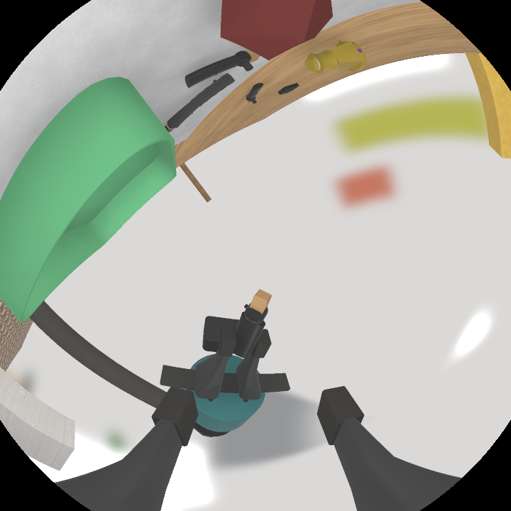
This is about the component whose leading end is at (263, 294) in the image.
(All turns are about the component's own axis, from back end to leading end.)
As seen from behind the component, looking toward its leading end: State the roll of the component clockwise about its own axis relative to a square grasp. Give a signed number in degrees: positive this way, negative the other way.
-32

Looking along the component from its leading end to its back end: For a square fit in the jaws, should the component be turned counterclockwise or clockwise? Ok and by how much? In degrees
Counterclockwise, 32°

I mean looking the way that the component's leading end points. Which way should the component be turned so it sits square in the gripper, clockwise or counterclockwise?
Clockwise
